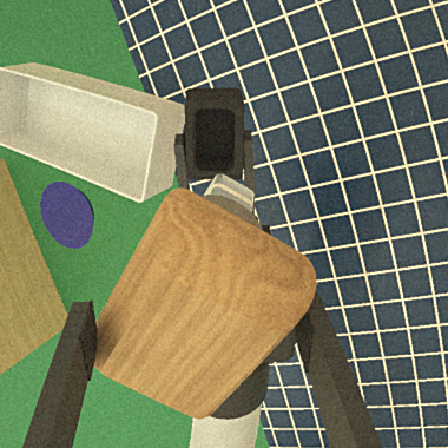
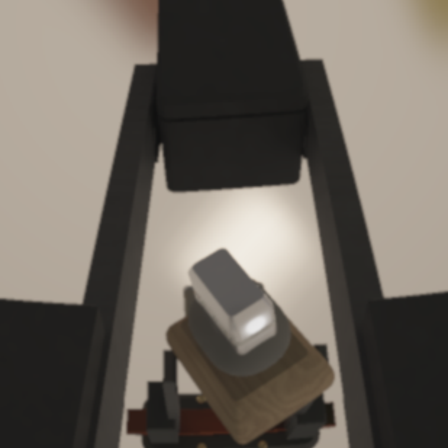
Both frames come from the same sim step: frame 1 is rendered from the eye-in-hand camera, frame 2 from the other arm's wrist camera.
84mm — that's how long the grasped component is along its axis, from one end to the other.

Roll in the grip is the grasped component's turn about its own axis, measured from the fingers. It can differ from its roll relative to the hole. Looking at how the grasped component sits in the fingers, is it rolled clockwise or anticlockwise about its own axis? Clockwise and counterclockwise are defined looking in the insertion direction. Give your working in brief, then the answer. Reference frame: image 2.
Across its leading end, its midline runs from (209,291) to (244,270)
Square in the fingers, that would run from (206,283) to (247,278)
So it's rolled about 30° clockwise
=> Clockwise
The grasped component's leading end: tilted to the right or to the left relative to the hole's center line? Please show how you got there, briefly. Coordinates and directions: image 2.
Leading end at (227,280)
50 mm back along its center line: (244,345)
If it were straight, that would be at (227,347)
The difference has a component of 16.7 px to the right
At about 2.61 px/mm, that's 16.7 / 2.61 = 6.4 mm
Its rear end leans asin(6.4 / 50) = 7° that way, so its leading end points to the left
=> Left
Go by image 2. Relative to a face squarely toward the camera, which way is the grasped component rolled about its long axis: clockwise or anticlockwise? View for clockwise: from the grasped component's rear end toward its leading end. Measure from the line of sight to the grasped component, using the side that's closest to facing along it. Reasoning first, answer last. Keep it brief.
Across its leading end, its midline runs from (209,291) to (244,270)
Square to the camera, that would run from (206,285) to (247,275)
So it's rolled about 20° clockwise
=> Clockwise
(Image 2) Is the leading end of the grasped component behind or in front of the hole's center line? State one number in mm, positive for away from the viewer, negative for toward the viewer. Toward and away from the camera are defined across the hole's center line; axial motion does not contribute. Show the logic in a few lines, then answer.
Image 2: leading end at (227,280), hole at (226,122)
Image 1: leading end at (219,206), hole at (214,141)
Let g be the gap along the axis, d the offset away from image 2's camera, and s the offset to the right in image 2
s ≈ -0.5 mm
In image 2 it looks 51.5 mm out along the axis: 0.73 g - 0.69 d = 51.5
In image 1 it looks 25.5 mm out along the axis: 0.35 g - 0.94 d + 0.01 s = 25.5
Solving: g = 69.3 mm, d = -1.3 mm
=> -1.3
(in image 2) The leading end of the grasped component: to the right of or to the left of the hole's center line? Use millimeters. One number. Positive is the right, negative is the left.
-0.5
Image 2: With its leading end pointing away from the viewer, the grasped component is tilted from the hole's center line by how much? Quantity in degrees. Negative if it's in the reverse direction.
-1
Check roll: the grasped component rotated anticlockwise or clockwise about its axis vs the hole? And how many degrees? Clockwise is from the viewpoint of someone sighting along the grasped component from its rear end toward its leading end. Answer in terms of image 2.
Clockwise, 28°
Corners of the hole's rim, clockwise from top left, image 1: (194,109), (235,109), (233,171), (195,171)
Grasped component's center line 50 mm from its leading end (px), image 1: (202,280)
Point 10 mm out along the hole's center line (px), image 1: (215,148)
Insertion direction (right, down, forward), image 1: [0.07, -0.57, 0.82]
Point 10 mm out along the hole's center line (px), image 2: (227,151)
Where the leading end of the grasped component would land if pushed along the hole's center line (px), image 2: (224,127)
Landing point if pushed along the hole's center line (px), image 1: (215,144)
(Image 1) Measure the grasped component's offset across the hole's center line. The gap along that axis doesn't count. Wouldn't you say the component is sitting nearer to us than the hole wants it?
No
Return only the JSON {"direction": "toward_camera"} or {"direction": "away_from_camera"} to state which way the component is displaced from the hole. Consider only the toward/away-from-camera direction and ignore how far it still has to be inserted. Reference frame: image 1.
{"direction": "away_from_camera"}
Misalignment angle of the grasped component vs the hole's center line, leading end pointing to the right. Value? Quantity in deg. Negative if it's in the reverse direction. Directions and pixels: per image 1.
7
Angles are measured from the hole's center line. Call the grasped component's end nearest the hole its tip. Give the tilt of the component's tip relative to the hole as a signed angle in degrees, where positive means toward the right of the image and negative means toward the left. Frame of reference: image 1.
+7°
